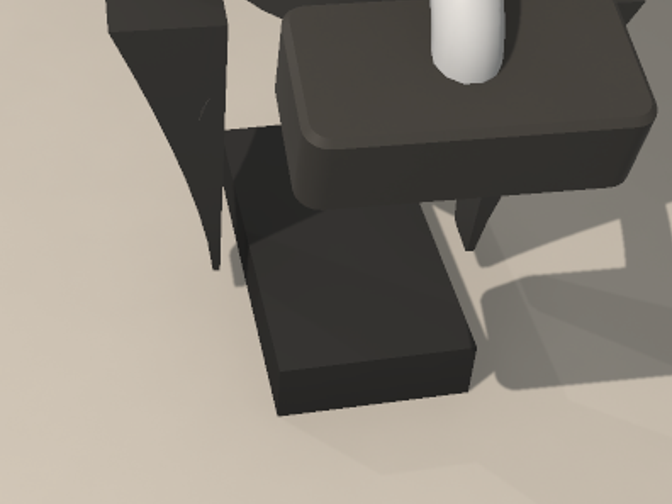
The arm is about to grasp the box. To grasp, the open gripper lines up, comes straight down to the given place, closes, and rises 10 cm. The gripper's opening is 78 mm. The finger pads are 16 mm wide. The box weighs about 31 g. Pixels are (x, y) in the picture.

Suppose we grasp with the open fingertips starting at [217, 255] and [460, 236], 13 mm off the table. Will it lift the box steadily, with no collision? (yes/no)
yes
